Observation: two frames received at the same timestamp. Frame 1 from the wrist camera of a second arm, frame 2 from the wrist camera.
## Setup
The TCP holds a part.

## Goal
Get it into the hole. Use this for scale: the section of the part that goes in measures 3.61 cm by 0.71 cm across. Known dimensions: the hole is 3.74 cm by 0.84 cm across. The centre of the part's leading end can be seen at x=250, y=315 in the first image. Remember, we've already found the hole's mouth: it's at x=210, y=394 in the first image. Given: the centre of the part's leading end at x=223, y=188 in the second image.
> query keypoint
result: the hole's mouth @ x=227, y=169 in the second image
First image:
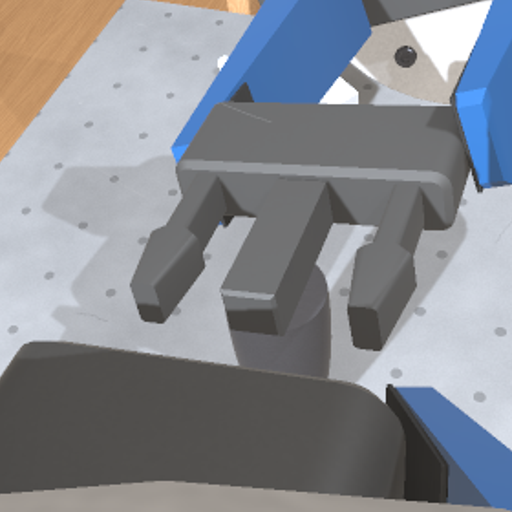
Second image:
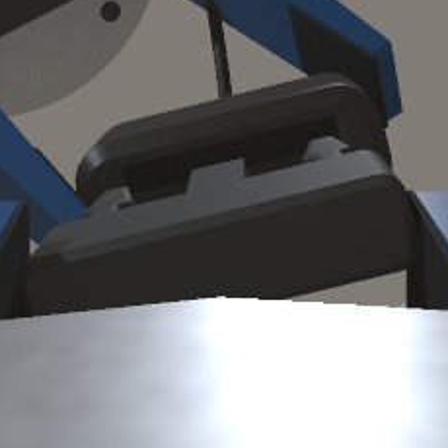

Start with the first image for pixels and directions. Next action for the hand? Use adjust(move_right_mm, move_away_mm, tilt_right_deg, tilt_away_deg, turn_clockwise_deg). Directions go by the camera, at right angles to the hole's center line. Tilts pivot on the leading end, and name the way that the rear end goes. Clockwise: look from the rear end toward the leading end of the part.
adjust(-0.3, 0.0, 0, 0, 0)
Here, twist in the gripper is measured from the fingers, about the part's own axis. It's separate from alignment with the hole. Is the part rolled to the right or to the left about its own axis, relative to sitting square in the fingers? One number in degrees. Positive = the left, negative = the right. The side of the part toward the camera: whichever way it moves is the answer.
-13
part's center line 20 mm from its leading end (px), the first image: x=298, y=215
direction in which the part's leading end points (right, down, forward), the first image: [-0.38, 0.63, -0.68]
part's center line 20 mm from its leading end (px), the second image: x=221, y=220
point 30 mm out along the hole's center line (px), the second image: x=223, y=212
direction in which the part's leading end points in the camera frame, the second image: [0.02, -0.04, 1.00]
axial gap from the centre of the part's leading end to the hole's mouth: 13.4 mm
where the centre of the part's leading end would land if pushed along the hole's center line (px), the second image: x=225, y=171
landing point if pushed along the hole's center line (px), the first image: x=212, y=396
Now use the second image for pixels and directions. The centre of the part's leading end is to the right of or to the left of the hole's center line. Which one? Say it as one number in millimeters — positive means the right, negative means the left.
-0.2
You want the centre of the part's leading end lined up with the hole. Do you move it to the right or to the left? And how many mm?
0.2 mm right
